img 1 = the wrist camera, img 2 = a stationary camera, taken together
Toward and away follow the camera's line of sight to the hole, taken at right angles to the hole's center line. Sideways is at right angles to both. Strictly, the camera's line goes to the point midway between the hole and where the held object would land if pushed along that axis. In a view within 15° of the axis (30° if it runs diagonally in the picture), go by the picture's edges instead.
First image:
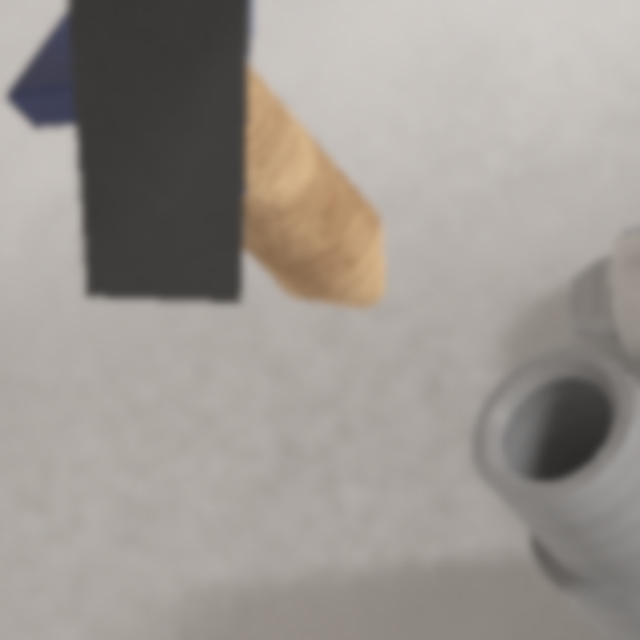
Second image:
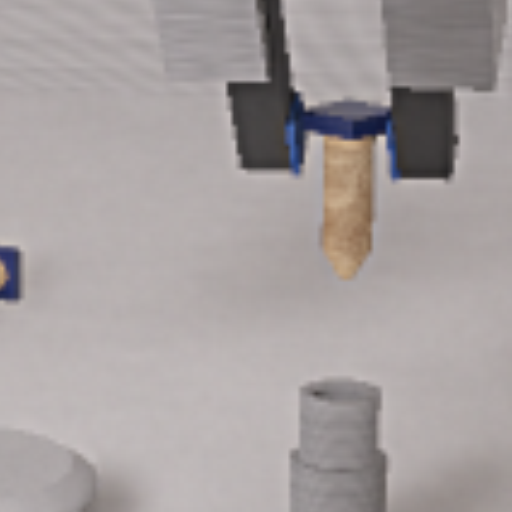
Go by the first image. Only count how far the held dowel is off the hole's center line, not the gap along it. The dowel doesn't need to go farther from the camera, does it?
No, it doesn't.

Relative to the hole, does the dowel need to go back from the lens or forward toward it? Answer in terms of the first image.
Forward toward the lens, 2.0 mm.

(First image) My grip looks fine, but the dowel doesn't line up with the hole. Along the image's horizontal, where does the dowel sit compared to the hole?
To the left of it.
